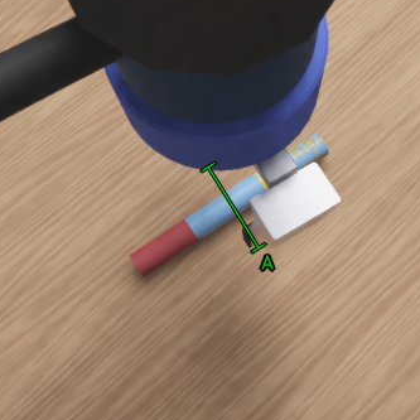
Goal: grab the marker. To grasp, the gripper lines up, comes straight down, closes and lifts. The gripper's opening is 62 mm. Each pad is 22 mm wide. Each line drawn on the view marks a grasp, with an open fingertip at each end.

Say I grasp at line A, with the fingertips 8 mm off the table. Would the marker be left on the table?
No
